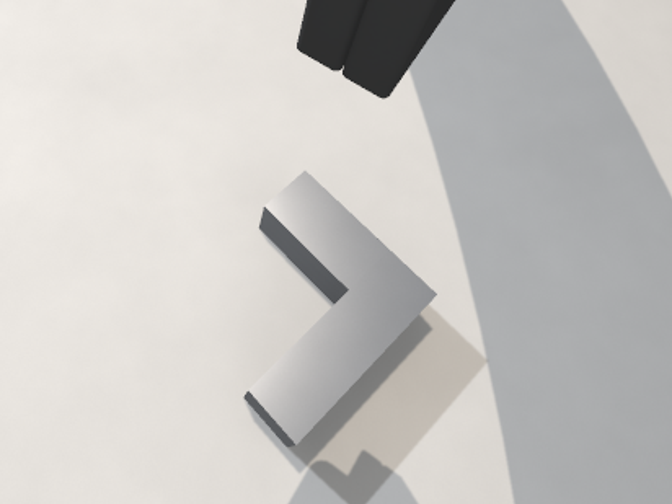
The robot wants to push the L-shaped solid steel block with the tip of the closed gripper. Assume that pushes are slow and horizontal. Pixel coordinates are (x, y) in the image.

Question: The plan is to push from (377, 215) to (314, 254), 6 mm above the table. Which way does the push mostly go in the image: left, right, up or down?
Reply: left

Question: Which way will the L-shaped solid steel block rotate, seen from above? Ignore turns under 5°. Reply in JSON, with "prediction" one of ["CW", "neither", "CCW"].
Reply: {"prediction": "CCW"}
